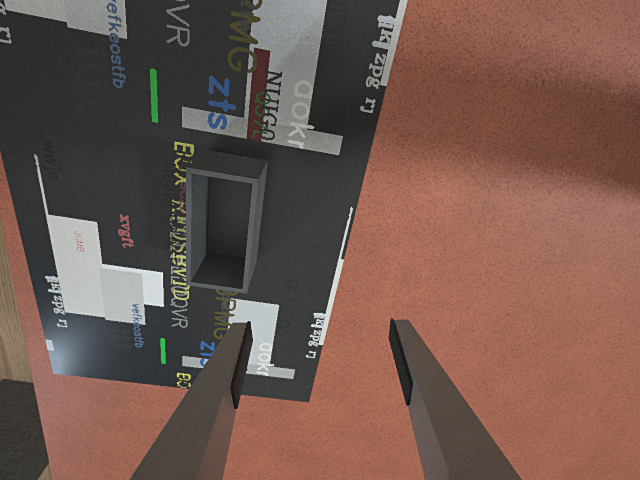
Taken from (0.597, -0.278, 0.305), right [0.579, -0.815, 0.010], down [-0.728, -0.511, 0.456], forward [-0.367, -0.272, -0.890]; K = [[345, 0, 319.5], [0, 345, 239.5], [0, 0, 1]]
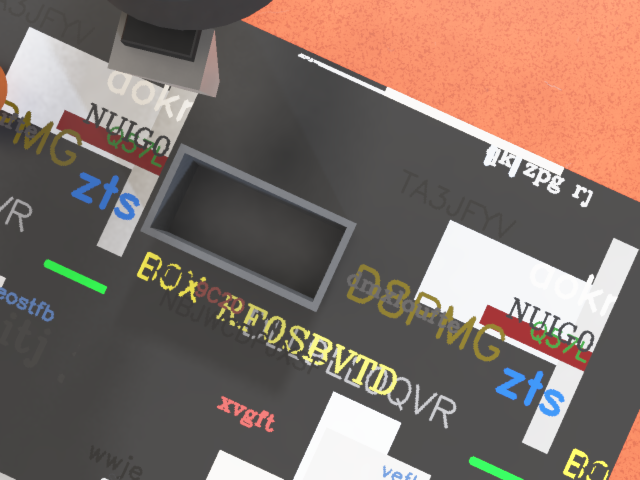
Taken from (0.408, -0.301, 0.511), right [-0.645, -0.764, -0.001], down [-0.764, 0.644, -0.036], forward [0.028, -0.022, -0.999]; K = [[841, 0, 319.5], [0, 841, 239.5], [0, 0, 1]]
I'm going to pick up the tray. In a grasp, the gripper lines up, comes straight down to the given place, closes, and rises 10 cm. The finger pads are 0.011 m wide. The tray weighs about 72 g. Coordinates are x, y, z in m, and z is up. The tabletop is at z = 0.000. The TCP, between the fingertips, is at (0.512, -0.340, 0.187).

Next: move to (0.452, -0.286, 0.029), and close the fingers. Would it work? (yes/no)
yes

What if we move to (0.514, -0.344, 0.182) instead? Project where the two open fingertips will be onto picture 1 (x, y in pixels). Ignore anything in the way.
(262, 324) and (395, 321)

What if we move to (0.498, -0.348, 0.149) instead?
(261, 306) and (369, 304)

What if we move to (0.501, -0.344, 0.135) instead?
(263, 284) and (366, 282)

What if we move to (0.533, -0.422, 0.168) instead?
(410, 348) and (524, 345)

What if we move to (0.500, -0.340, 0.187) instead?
(238, 347) and (372, 345)

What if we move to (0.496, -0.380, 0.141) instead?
(307, 323) and (407, 321)

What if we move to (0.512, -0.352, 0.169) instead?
(278, 316) and (400, 314)

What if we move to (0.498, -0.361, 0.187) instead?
(275, 368) and (403, 366)
